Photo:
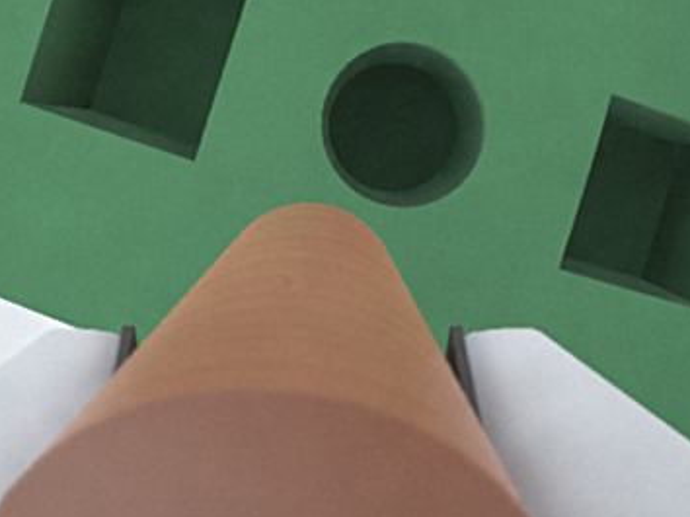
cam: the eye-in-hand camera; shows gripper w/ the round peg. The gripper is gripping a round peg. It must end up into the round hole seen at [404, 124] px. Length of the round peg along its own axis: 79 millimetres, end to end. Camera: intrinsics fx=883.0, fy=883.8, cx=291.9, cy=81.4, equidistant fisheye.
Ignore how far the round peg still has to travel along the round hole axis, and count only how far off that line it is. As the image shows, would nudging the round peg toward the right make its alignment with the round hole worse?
No
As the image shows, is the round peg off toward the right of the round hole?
No
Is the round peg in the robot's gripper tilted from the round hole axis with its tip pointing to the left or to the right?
left
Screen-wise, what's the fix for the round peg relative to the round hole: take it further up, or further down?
Take it further up on the screen.
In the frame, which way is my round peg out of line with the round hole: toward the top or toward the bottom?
bottom
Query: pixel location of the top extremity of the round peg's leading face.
[308, 203]
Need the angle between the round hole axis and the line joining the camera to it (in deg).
3
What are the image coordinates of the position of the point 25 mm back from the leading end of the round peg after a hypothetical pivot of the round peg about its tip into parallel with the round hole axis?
[294, 336]
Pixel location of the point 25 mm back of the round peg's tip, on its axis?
[302, 336]
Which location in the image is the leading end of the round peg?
[308, 290]
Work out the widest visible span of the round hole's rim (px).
166
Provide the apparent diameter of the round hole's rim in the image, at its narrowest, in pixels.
164
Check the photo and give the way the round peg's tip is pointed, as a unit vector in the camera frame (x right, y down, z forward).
[0.04, 0.06, 1.00]
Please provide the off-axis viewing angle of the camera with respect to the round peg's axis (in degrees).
10
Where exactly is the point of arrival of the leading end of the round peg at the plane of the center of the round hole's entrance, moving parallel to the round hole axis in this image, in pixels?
[315, 264]
